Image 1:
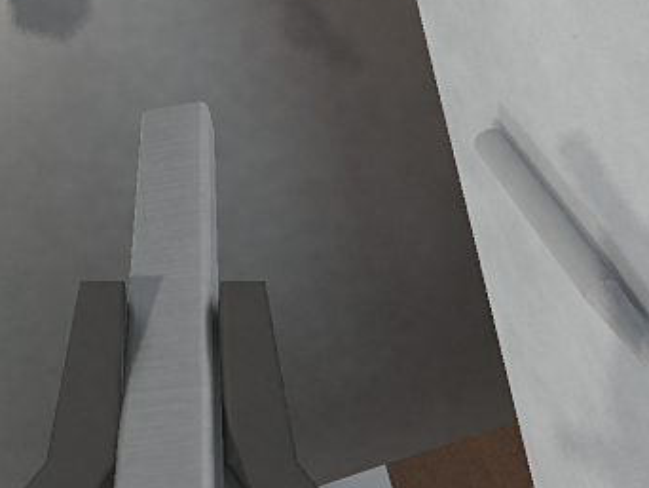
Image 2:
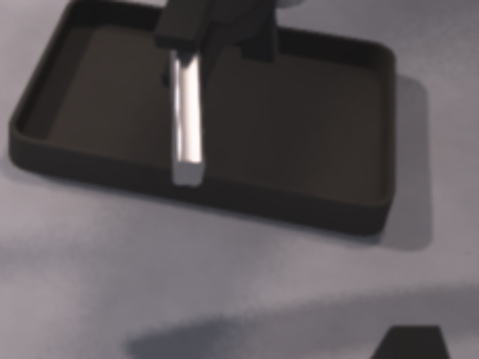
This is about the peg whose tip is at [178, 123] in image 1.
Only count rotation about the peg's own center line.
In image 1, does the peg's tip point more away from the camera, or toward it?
Away
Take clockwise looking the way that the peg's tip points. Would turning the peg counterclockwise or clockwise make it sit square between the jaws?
Clockwise
